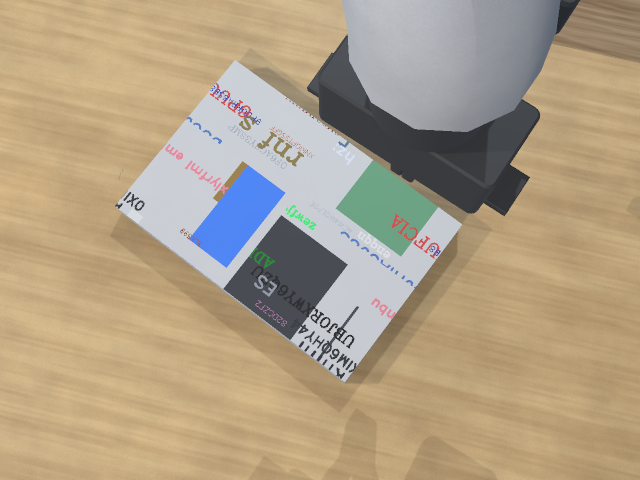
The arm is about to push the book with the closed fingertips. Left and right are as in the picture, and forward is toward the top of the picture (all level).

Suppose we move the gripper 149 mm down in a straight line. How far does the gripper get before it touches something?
About 128 mm
